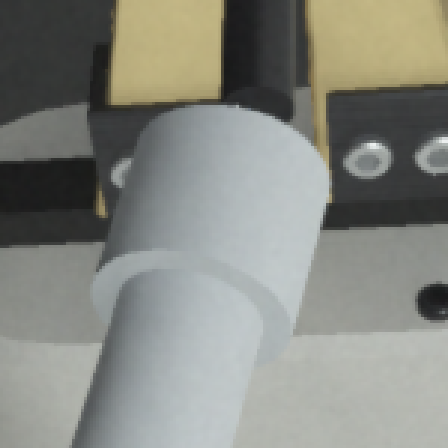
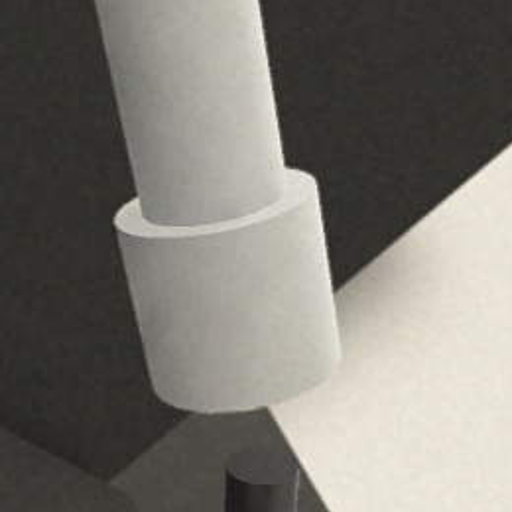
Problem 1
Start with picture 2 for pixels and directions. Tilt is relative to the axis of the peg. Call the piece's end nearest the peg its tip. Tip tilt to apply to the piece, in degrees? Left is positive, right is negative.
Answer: +12°
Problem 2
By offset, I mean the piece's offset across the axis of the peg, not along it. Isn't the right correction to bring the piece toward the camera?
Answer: Yes
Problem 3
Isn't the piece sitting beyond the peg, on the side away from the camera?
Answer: Yes
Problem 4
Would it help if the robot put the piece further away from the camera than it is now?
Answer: No
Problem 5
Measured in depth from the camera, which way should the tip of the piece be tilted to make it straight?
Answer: Away from the camera
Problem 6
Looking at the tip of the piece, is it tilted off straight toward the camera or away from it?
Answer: Toward
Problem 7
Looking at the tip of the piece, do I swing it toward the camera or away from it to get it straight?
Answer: Away
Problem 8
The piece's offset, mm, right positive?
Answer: -1.9 mm
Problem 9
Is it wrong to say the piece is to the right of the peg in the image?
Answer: Yes
